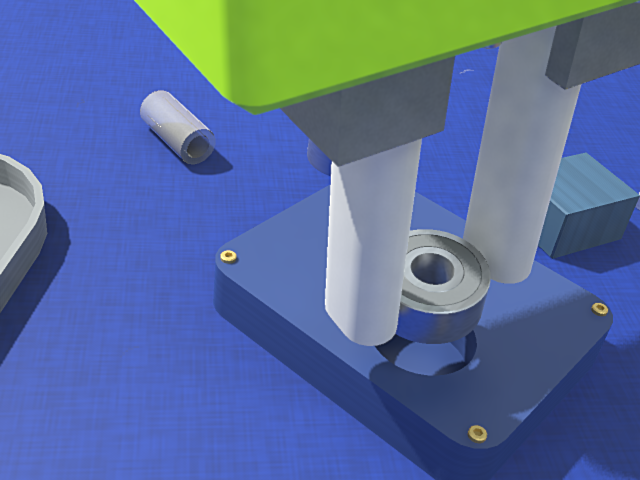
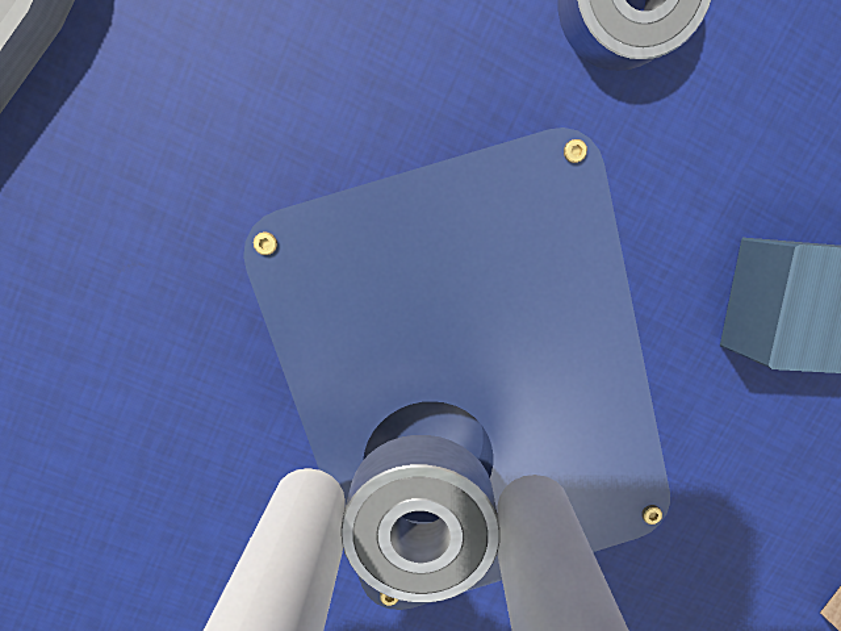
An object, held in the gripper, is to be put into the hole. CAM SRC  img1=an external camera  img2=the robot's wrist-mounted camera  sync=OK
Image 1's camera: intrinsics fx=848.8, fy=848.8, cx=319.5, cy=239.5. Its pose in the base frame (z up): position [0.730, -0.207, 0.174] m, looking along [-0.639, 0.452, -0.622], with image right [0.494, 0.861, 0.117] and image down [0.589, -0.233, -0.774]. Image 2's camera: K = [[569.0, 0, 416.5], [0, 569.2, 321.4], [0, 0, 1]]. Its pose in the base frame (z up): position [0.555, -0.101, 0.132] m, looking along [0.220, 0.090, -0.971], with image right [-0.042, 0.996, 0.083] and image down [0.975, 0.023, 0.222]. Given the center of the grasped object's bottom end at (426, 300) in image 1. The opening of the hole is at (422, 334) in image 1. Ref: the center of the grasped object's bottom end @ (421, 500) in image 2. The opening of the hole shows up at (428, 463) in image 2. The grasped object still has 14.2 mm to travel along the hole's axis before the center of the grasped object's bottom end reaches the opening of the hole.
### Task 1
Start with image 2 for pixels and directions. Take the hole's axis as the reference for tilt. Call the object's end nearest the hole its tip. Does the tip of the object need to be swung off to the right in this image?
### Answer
No.
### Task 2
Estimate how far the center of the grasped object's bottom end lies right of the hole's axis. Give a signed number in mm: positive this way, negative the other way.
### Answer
-3
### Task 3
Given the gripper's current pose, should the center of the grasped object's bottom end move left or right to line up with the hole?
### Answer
right
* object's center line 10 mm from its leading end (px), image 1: (431, 273)
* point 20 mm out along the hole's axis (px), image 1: (438, 278)
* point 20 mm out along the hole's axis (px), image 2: (439, 512)
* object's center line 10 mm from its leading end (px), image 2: (420, 531)
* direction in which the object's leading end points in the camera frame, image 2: [0.03, -0.27, 0.96]
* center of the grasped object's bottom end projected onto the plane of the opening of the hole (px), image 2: (415, 466)
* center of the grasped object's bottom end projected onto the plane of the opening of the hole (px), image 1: (415, 339)
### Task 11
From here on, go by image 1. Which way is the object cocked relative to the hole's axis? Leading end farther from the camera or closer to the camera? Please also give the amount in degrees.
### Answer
farther, 6 degrees
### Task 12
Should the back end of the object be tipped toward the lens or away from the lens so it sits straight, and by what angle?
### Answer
Away from the lens, 6°
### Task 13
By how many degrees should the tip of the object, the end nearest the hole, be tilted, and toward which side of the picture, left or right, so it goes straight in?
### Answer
2° to the left
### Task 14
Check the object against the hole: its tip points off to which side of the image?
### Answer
Right
